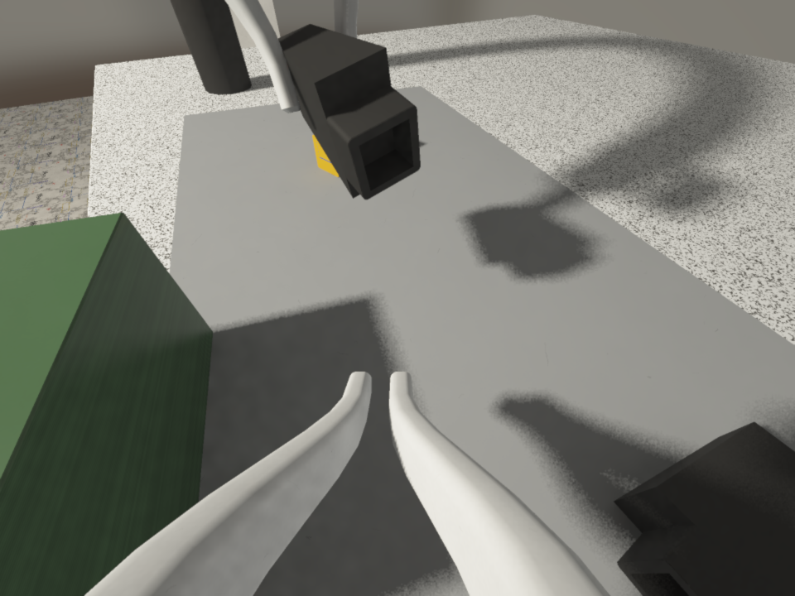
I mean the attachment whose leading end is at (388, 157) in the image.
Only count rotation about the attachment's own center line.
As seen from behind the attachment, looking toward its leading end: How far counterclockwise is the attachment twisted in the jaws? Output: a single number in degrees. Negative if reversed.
-14
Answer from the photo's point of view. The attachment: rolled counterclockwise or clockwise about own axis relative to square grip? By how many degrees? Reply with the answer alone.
14 degrees counterclockwise
